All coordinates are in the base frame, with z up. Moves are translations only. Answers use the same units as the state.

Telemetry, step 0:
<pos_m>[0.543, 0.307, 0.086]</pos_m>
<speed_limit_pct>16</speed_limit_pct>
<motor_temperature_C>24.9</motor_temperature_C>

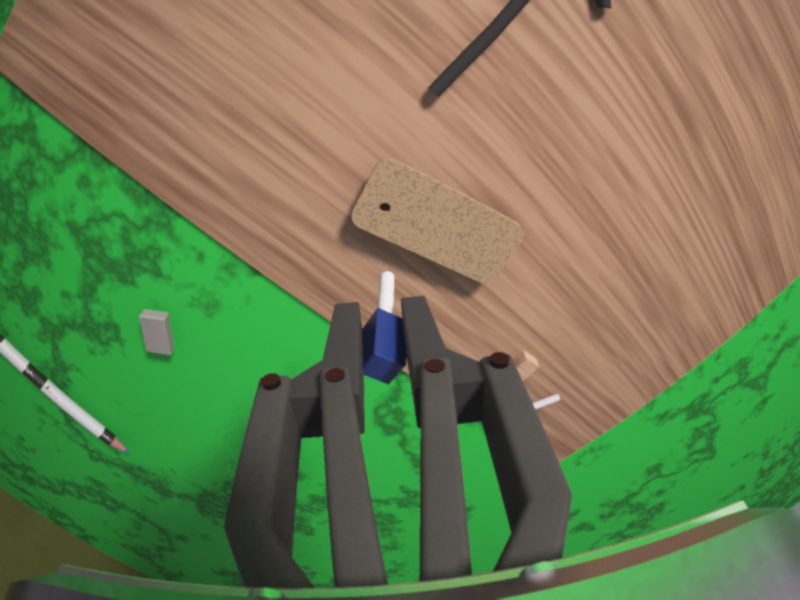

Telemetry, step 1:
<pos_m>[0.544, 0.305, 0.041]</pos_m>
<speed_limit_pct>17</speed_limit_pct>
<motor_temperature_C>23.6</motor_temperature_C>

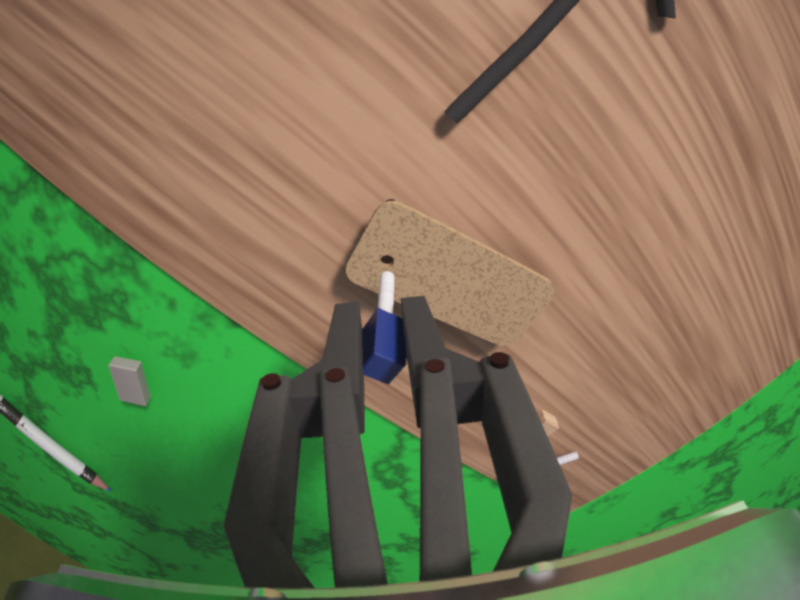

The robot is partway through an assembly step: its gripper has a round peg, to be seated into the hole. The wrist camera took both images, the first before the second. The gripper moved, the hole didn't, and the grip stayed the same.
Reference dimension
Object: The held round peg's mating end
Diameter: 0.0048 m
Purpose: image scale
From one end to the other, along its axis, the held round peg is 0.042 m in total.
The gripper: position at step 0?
[0.543, 0.307, 0.086]
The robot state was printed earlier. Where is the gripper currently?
[0.544, 0.305, 0.041]
